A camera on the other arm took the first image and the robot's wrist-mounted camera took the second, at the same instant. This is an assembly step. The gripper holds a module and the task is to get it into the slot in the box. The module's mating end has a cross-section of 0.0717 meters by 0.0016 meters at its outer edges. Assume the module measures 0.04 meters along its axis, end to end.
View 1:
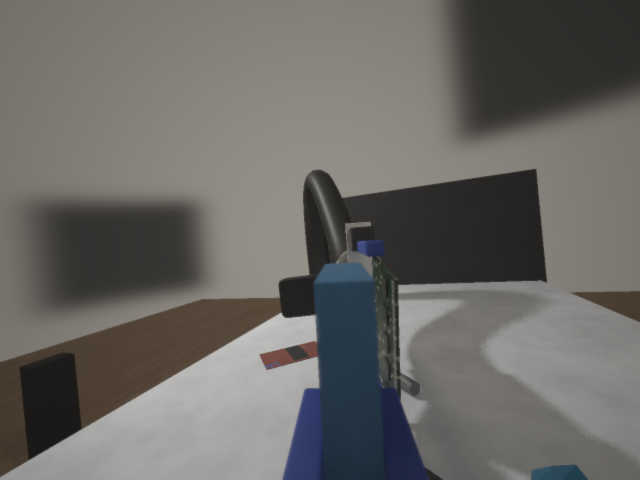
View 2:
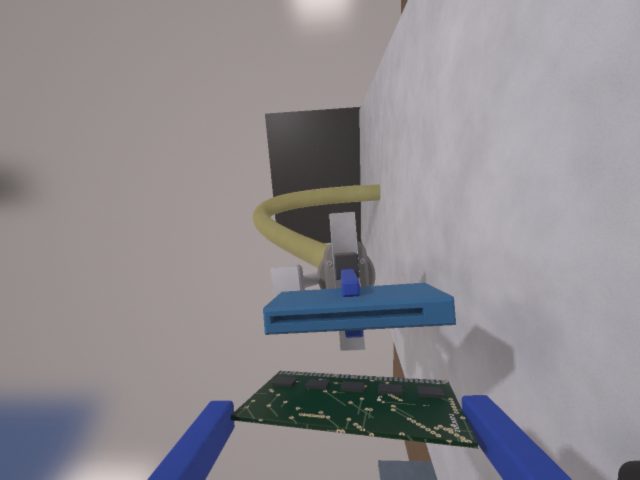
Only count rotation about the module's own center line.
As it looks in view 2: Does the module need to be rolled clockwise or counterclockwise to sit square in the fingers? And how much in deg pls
counterclockwise, 1 degree
